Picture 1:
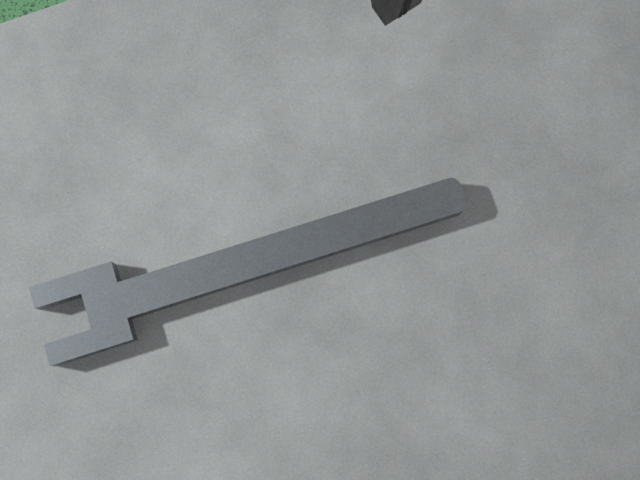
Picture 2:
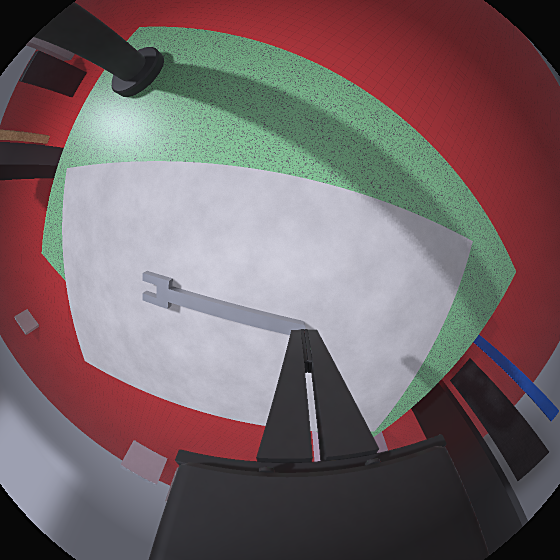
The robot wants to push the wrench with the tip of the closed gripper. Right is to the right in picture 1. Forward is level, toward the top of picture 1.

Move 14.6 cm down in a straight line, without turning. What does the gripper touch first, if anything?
The table
